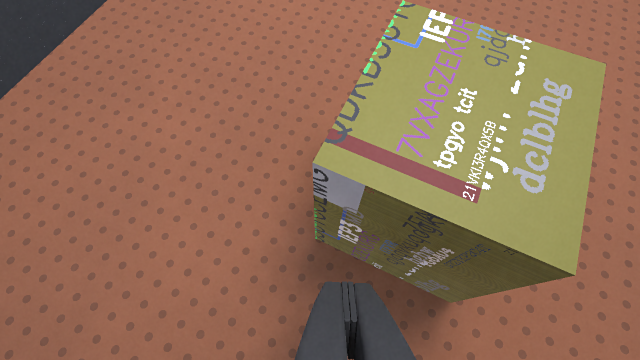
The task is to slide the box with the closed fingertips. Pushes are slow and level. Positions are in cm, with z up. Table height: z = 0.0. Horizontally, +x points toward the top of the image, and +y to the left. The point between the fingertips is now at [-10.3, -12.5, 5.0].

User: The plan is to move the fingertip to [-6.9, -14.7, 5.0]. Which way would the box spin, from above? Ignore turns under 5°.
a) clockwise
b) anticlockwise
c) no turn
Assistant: c

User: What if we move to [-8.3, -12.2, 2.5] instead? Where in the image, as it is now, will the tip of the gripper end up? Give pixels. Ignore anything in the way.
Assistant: [334, 258]

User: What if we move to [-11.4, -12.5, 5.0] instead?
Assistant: [347, 330]

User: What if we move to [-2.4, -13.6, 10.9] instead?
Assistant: [386, 15]

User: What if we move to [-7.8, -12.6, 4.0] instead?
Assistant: [345, 240]

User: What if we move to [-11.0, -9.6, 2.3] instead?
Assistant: [276, 322]

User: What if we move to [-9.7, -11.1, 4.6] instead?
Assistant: [310, 283]
